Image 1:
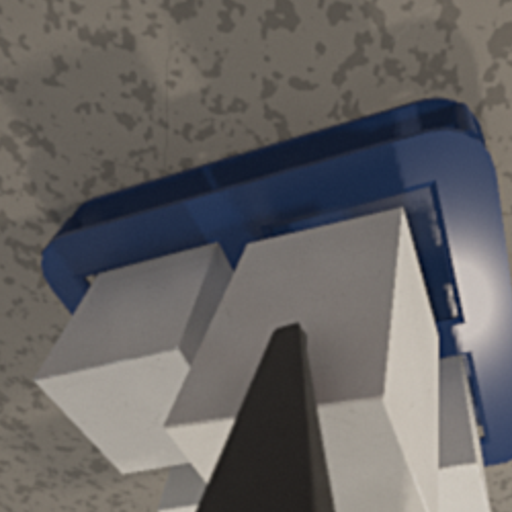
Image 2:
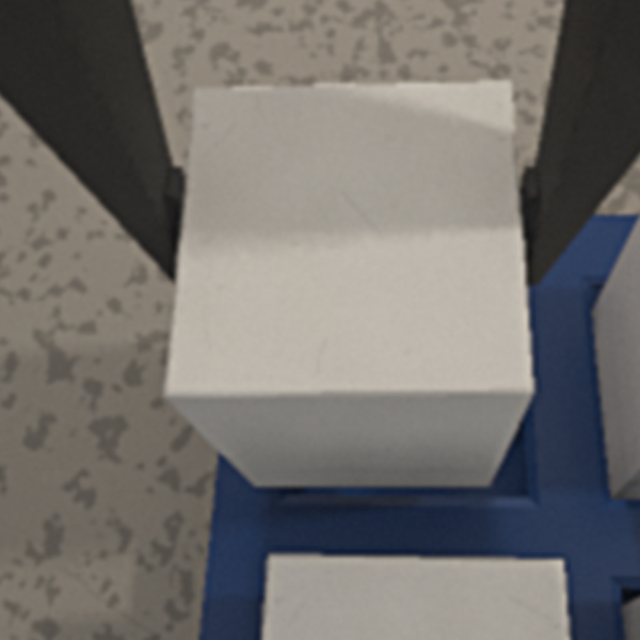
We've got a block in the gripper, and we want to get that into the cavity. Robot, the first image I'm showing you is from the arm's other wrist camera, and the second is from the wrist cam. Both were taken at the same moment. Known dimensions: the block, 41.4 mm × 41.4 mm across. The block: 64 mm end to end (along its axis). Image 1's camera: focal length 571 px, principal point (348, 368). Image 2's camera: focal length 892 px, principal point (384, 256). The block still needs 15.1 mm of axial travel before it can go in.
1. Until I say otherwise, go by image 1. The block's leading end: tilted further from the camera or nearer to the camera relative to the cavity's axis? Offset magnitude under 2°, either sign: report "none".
none

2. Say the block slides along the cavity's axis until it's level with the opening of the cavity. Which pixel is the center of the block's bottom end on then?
(349, 261)

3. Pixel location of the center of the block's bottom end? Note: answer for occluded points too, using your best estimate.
(347, 292)

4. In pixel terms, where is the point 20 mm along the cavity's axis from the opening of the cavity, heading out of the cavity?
(368, 320)

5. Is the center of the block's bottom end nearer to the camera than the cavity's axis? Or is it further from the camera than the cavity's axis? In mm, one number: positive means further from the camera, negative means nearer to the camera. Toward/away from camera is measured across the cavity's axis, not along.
-5.6

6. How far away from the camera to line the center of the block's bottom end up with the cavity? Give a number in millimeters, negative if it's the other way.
5.6

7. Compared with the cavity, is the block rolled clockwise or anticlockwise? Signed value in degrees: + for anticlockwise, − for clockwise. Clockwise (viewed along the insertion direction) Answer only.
1

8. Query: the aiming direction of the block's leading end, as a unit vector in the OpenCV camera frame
[0.12, -0.68, 0.72]

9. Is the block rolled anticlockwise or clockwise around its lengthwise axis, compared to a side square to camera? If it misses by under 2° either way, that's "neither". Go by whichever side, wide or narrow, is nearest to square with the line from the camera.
Anticlockwise

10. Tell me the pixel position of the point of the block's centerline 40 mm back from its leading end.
(326, 397)

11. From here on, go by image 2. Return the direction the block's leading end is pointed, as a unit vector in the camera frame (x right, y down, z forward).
[0.03, 0.40, 0.92]

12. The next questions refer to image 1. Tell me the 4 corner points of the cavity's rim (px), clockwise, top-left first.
(268, 230), (429, 188), (458, 320), (321, 348)

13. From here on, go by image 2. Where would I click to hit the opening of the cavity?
(409, 381)

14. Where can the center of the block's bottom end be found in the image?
(372, 373)

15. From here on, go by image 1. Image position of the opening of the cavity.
(369, 278)

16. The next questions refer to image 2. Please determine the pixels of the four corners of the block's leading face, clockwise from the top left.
(267, 272), (479, 269), (489, 485), (255, 487)

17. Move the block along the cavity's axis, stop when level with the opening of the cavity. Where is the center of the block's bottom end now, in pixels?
(373, 399)

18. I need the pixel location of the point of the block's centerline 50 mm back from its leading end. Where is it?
(356, 270)

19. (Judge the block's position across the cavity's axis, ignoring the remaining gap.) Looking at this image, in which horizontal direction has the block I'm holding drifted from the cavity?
To the left.

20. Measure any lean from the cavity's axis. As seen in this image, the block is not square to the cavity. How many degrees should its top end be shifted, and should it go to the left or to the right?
2 degrees, to the right

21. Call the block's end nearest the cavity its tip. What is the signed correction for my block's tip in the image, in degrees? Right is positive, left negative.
-2°
